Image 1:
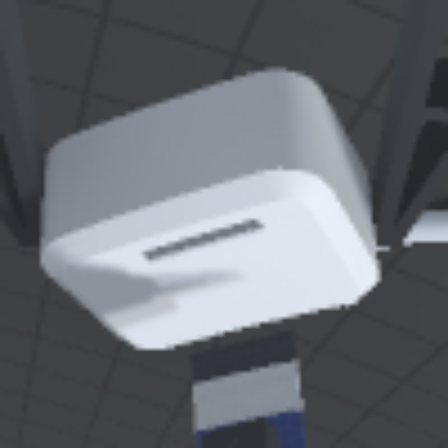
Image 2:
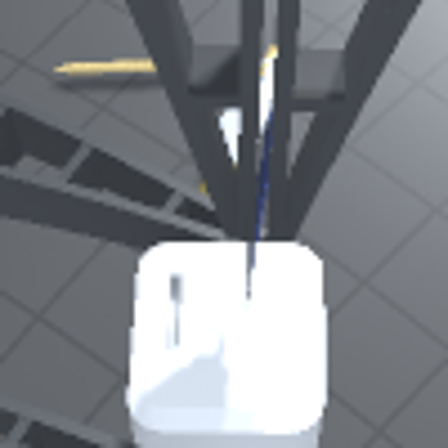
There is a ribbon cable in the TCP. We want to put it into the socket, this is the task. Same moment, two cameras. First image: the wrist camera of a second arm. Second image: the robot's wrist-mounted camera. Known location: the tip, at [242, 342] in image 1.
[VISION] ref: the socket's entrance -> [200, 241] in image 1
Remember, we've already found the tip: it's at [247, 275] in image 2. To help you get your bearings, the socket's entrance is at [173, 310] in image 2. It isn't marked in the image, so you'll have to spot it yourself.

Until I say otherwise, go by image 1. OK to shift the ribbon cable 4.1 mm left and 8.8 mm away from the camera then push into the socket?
Not yet. That move goes the wrong way. Tilt the ribbon cable's rear end 4° toward the camera, pivoting on its tip. Shift the ribbon cable 4.1 mm left and 8.8 mm toward the camera. Then push it straight in.

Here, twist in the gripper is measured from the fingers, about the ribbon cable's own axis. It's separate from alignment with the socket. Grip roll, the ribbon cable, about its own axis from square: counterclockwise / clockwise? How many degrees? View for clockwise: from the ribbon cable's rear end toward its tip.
0°
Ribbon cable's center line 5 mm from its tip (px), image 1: [244, 380]
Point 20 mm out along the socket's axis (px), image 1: [204, 392]
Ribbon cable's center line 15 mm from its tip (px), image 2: [258, 203]
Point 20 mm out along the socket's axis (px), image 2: [166, 219]
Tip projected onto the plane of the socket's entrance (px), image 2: [246, 309]
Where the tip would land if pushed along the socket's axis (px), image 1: [239, 287]
